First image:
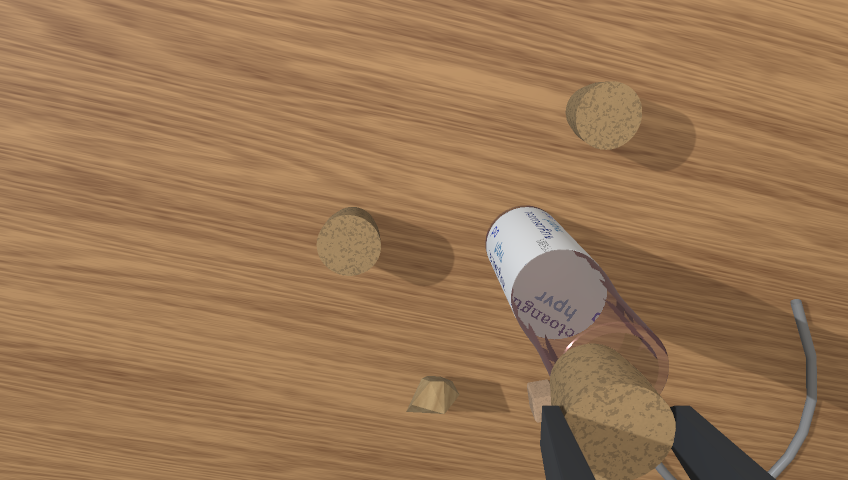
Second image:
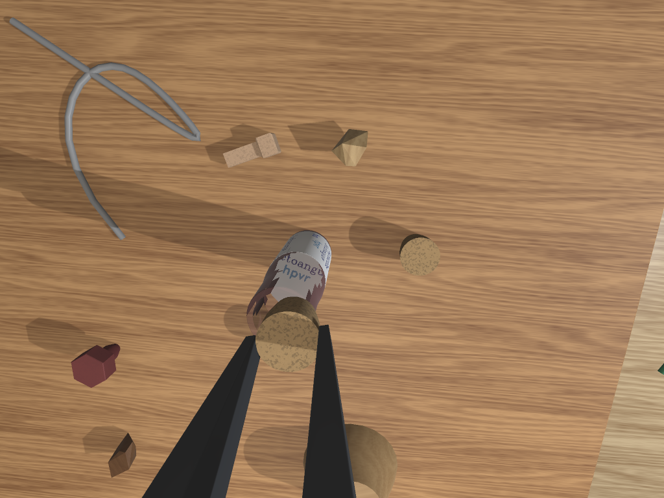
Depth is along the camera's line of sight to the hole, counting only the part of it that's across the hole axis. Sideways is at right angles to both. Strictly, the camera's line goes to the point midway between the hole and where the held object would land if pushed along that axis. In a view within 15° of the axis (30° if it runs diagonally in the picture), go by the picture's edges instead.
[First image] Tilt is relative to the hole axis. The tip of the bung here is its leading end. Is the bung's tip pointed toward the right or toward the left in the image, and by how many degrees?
Toward the right, 3°

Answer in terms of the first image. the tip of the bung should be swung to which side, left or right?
left

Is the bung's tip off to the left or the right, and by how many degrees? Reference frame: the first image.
The right, 3°

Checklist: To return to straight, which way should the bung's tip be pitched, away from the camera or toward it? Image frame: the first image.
The tip should be pitched 2° toward the camera.

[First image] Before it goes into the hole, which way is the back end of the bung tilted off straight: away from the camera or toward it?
The back end is tilted 2° toward the camera.

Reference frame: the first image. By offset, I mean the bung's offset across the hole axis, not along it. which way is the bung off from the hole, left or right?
left

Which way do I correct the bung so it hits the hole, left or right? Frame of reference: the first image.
right

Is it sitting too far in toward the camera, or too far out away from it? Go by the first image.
Too far in toward the camera

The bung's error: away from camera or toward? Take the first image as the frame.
Toward the camera.

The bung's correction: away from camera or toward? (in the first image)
Away from the camera.
